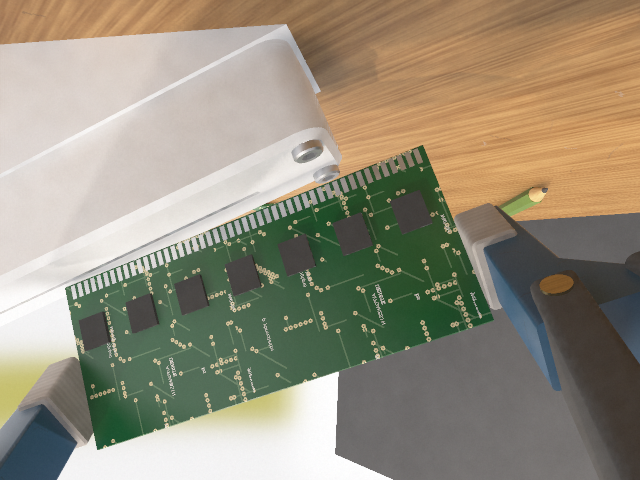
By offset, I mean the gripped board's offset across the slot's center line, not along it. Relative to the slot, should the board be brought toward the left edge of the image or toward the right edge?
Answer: It should be brought toward the left edge.
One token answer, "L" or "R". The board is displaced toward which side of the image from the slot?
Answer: R
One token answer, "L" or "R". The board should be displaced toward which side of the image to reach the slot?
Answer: L
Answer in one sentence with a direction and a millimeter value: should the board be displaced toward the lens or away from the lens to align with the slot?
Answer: It should be displaced 18.2 mm away from the lens.
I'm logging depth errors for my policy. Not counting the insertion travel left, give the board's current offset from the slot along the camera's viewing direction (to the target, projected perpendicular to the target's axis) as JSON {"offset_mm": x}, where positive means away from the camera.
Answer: {"offset_mm": -18.2}
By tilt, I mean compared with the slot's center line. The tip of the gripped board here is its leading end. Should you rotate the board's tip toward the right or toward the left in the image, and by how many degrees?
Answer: Toward the left, 4.5°
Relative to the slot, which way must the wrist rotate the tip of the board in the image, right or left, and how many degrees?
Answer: Left, 4.5 degrees
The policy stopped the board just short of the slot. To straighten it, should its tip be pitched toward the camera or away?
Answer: Its tip should be pitched toward the camera.
